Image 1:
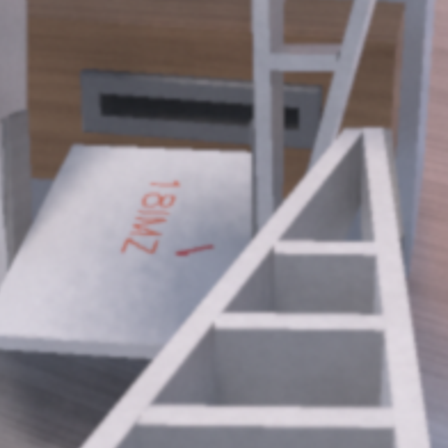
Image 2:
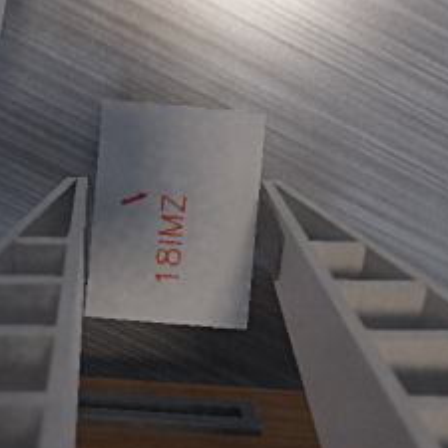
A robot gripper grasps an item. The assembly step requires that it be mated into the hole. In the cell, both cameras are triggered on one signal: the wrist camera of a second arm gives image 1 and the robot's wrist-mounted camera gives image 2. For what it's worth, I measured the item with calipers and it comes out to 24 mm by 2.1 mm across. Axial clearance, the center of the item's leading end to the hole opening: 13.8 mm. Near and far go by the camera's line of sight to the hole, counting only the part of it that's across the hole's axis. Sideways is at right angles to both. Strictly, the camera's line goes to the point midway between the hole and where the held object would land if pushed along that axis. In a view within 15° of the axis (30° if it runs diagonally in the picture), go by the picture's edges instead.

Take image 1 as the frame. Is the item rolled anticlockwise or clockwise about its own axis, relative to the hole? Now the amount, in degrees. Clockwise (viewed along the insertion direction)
Anticlockwise, 3°
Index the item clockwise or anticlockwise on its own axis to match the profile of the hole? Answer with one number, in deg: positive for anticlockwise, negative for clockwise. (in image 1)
-3
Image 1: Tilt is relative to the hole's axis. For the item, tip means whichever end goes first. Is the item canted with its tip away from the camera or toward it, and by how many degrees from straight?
Tip toward the camera, 13°
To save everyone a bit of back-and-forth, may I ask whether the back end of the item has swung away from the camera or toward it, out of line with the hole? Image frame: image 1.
Away
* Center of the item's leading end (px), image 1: [176, 156]
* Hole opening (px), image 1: [199, 111]
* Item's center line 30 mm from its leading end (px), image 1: [104, 334]
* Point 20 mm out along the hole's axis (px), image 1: [162, 173]
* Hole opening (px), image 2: [160, 407]
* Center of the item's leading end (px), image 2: [165, 322]
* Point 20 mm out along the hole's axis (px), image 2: [169, 283]
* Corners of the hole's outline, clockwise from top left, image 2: [79, 396], [240, 407], [243, 417], [77, 406]
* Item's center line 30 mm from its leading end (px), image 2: [183, 120]
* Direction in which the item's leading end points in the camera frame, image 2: [-0.09, 1.00, 0.02]
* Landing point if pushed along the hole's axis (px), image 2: [158, 406]
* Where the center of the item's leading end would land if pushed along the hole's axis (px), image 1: [200, 114]
